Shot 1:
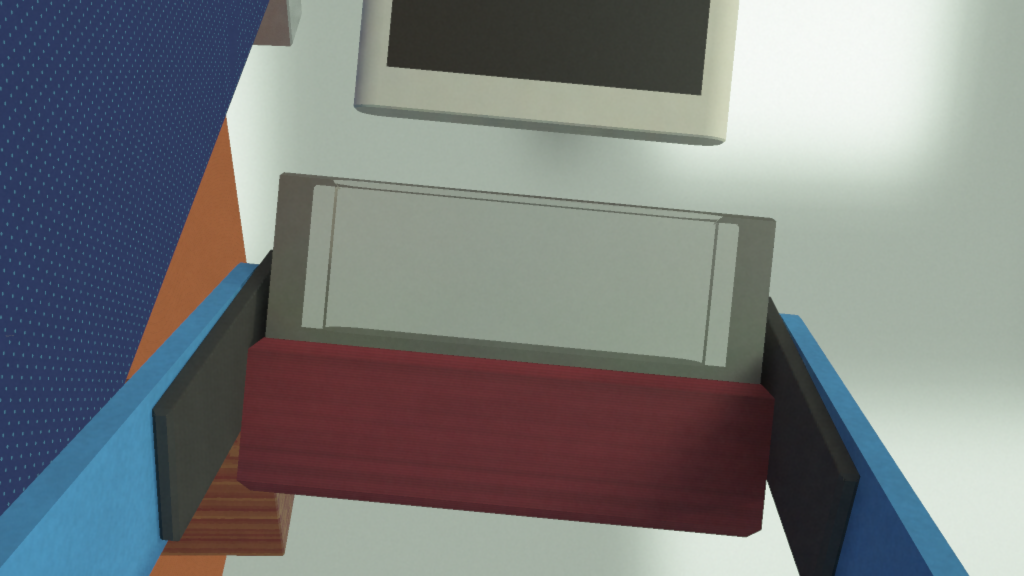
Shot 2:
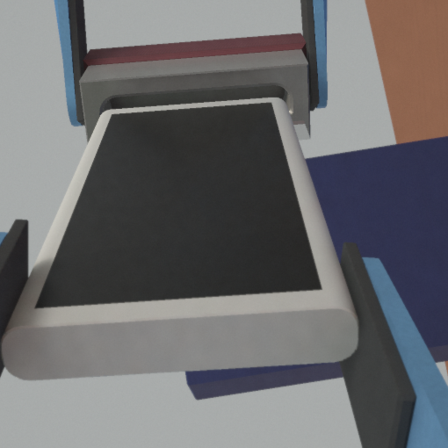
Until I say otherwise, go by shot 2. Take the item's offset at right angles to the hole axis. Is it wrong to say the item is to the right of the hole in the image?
Yes
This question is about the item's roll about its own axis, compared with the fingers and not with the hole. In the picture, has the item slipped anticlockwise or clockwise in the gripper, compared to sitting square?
anticlockwise
